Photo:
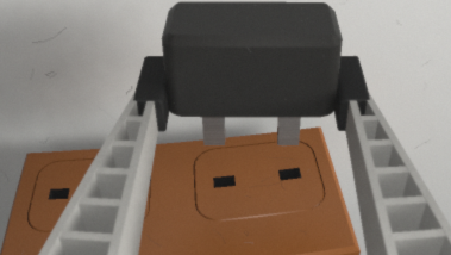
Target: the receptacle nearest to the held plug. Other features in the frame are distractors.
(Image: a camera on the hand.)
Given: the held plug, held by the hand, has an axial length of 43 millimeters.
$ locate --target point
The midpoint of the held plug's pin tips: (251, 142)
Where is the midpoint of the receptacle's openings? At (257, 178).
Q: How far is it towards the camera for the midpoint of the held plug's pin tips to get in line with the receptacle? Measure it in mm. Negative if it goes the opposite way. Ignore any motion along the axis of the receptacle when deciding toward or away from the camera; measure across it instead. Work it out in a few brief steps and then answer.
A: Tip at (251, 142), receptacle at (257, 178)
Gap along the axis ≈ 21.1 mm
Pushed straight in, it lands at (254, 188)
Its miss has a component of 10.7 px closer to the camera
Scale that way ≈ 2.2 px/mm
Offset = 10.7 / 2.2 = 4.9 mm
Final answer: -4.9
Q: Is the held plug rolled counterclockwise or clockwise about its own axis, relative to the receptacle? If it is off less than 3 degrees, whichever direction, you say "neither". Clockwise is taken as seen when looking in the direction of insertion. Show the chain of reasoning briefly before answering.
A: Across its tip, its midline runs from (204, 141) to (298, 142)
Matched to the receptacle, that would run from (204, 145) to (297, 138)
So it's rolled about 6° clockwise
Final answer: Clockwise
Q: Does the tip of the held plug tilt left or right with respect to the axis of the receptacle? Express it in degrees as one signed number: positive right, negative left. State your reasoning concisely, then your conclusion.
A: Tip at (251, 142)
30 mm back along its center line: (251, 60)
If it were straight, that would be at (245, 60)
The difference has a component of 6.2 px right
At about 3.71 px/mm, that's 6.2 / 3.71 = 1.7 mm
Its tail end leans asin(1.7 / 30) = 3° that way, so its tip points left
Final answer: -3
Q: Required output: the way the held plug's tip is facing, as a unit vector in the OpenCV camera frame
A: [-0.01, 0.87, 0.49]
